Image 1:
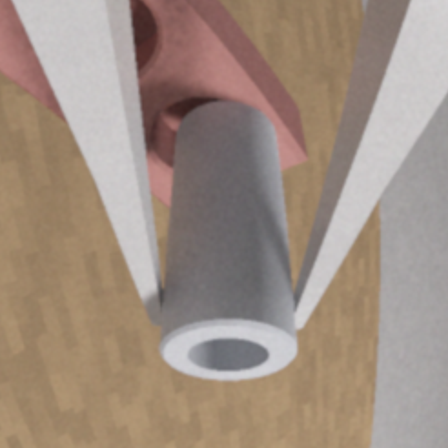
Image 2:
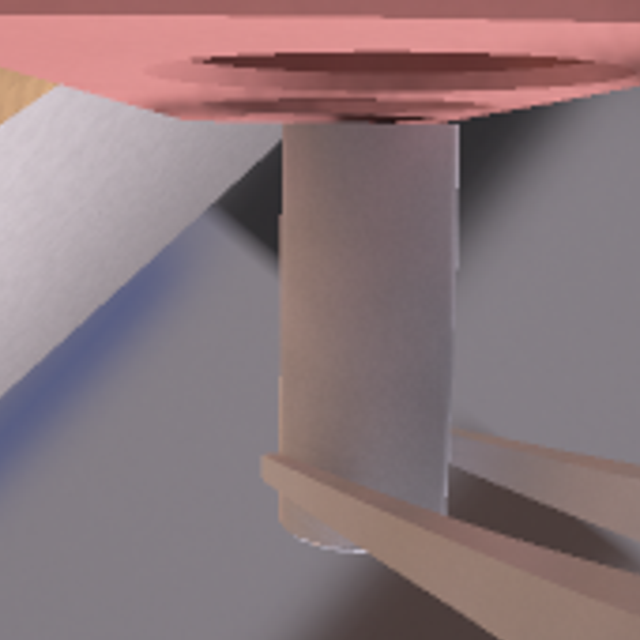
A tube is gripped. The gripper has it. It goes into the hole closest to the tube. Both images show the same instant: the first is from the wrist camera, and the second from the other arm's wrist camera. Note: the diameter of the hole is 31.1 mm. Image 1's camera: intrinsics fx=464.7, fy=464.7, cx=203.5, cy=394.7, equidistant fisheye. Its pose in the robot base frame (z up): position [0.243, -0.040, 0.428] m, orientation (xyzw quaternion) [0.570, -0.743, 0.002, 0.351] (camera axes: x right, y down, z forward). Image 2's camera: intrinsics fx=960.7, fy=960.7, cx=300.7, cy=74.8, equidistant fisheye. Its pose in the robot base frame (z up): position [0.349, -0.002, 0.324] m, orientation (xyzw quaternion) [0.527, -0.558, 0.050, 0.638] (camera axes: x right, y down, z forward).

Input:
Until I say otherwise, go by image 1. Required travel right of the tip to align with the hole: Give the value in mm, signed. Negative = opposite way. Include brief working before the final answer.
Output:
Tip at (226, 140), hole at (201, 142)
Gap along the axis ≈ 0.6 mm
Pushed straight in, it lands at (226, 139)
Its miss has a component of 24.3 px right
Scale that way ≈ 3.39 px/mm
Offset = 24.3 / 3.39 = 7.2 mm
Answer: -7.2
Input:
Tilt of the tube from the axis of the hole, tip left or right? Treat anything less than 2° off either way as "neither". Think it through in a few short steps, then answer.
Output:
Tip at (226, 140)
50 mm back along its center line: (228, 276)
If it were straight, that would be at (224, 273)
The difference has a component of 3.4 px right
At about 4.32 px/mm, that's 3.4 / 4.32 = 0.8 mm
Its tail end leans asin(0.8 / 50) = 1° that way, so its tip points left
Answer: neither
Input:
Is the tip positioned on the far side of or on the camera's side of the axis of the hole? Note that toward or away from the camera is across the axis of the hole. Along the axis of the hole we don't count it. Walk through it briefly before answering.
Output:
Image 1: tip at (226, 140), hole at (201, 142)
Image 2: tip at (370, 123), hole at (331, 118)
Let g be the gap along the axis, d the offset away from image 1's camera, and s the offset to the right in image 1
s ≈ 7.2 mm
In image 1 it looks -1.2 mm out along the axis: 0.62 g + 0.79 d - 0.03 s = -1.2
In image 2 it looks 0.7 mm out along the axis: 1.0 g + 0.03 d + 0.02 s = 0.7
Solving: g = 0.6 mm, d = -1.7 mm
Answer: Camera's side
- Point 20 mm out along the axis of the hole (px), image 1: (199, 186)
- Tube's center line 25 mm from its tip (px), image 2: (368, 271)
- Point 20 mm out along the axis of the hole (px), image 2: (330, 240)
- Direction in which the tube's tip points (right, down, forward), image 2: [0.01, -1.00, 0.05]
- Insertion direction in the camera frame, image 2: [0.01, -1.00, 0.08]
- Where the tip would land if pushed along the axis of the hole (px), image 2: (370, 119)
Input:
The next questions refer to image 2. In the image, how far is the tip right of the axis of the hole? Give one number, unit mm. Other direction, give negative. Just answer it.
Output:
6.6
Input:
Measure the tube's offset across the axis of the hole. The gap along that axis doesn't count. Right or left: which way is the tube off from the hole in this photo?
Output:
It's off to the right.
